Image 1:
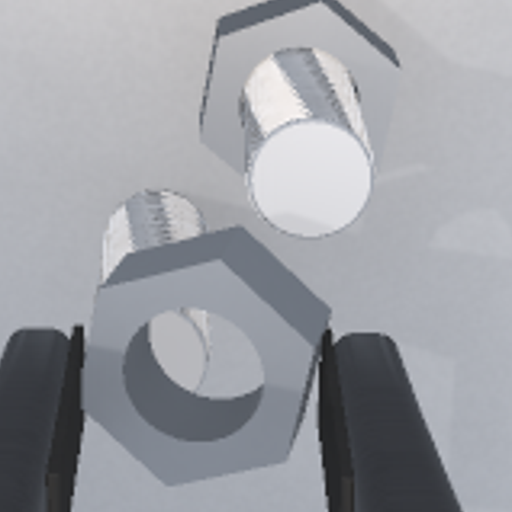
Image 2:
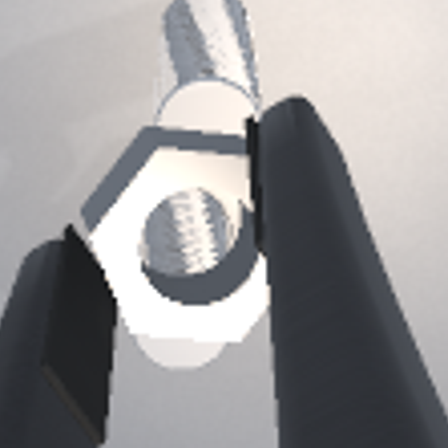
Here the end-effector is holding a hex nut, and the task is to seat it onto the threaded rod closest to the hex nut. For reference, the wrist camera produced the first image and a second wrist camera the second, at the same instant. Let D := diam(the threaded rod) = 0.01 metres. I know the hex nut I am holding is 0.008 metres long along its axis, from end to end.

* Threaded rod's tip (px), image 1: [147, 360]
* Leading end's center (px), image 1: [216, 335]
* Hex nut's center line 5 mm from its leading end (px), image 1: [202, 359]
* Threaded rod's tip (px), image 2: [208, 129]
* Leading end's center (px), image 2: [182, 219]
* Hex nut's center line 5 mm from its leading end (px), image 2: [192, 235]
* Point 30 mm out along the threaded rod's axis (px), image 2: [212, 266]
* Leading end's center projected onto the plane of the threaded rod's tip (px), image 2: [183, 196]
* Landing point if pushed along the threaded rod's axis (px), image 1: [216, 311]
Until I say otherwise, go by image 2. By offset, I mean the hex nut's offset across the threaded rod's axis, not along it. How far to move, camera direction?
6.4 mm toward the camera.
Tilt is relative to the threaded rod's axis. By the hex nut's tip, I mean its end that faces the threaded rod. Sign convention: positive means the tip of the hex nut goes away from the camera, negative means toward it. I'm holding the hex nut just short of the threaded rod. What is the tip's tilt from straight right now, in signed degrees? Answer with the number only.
6
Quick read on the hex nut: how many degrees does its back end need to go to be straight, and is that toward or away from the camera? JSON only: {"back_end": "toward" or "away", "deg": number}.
{"back_end": "away", "deg": 6}
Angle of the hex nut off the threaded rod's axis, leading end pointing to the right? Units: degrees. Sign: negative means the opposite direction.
-10
